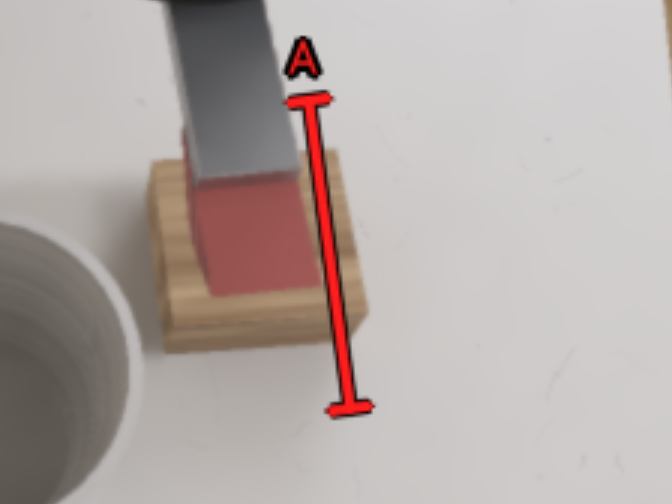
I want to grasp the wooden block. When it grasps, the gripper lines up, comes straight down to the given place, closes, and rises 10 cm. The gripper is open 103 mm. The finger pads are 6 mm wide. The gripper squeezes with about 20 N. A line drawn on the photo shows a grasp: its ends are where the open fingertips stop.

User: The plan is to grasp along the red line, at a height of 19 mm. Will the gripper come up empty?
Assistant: No.
